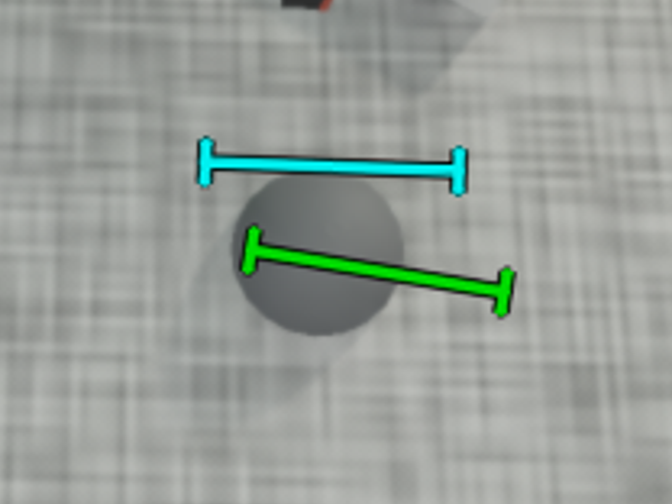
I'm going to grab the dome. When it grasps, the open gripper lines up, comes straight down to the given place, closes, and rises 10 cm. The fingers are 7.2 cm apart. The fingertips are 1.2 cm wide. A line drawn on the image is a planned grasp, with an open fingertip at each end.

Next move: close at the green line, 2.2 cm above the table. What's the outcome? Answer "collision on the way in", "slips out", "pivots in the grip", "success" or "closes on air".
slips out
